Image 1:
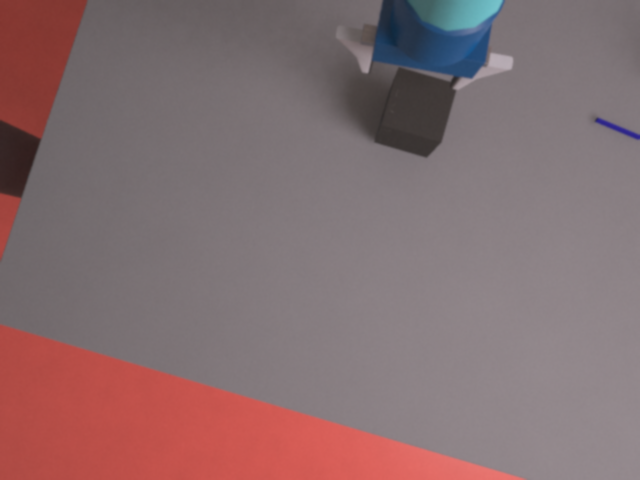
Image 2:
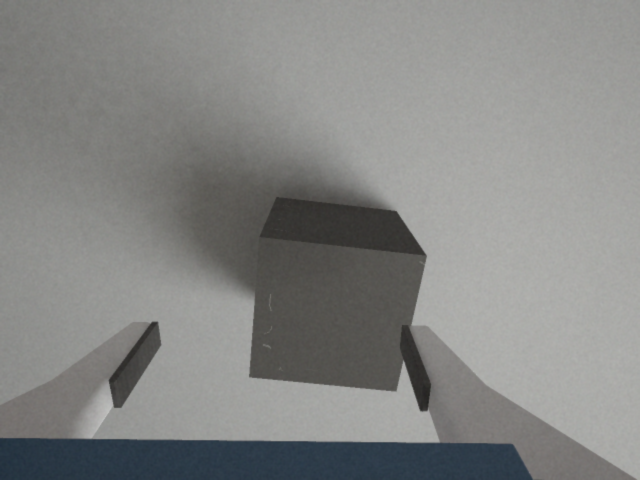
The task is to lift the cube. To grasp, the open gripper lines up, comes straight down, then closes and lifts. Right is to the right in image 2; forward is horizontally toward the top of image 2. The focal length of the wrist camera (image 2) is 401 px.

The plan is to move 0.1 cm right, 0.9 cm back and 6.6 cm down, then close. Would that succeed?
No
